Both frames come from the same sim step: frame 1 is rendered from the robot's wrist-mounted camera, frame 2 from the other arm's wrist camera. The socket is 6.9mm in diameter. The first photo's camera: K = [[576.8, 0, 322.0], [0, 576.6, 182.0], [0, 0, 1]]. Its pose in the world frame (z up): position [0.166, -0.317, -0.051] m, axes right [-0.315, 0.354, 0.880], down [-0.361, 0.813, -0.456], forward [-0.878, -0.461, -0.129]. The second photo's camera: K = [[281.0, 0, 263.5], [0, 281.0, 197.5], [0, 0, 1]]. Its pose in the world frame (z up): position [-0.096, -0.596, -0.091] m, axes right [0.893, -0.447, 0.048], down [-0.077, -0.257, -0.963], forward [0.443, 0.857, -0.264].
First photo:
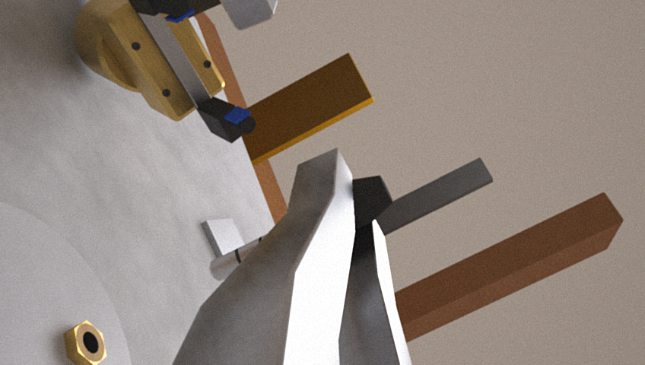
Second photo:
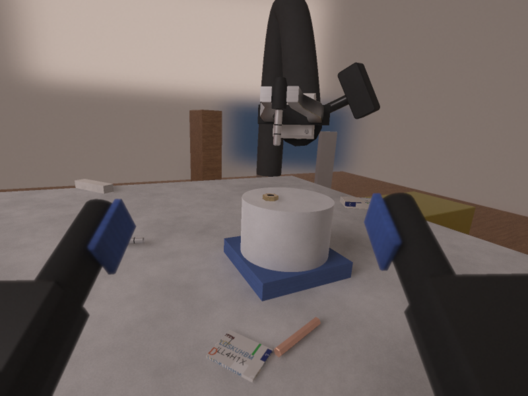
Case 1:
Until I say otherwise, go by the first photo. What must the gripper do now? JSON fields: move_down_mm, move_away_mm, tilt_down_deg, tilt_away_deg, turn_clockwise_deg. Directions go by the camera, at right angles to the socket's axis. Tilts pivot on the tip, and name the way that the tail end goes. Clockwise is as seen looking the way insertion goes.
{"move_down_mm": 2.0, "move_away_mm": 2.1, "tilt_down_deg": -1, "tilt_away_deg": 2, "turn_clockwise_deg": 0}
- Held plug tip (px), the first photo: (213, 272)
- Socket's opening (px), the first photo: (90, 342)
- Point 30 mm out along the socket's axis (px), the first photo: (176, 298)
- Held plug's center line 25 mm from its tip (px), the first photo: (291, 234)
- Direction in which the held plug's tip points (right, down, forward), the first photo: [-0.88, 0.44, 0.16]
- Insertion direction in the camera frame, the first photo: [-0.88, 0.46, 0.13]
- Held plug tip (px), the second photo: (276, 145)
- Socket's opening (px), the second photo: (270, 195)
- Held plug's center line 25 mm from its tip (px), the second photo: (278, 115)
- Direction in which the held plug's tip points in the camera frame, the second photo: [-0.05, 0.97, 0.23]
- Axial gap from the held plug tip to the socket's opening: 44 mm
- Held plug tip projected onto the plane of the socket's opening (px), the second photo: (273, 195)
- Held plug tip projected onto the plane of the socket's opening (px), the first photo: (83, 338)
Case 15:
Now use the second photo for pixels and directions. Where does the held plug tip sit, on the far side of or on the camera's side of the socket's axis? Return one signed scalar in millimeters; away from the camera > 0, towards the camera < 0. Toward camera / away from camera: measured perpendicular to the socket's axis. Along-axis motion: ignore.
1
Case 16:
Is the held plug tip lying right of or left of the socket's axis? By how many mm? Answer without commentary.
3 mm right
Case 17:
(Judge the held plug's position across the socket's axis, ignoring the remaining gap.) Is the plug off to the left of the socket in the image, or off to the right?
It's off to the right.
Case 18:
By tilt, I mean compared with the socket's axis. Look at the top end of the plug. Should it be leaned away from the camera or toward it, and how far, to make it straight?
Toward the camera, 2 degrees
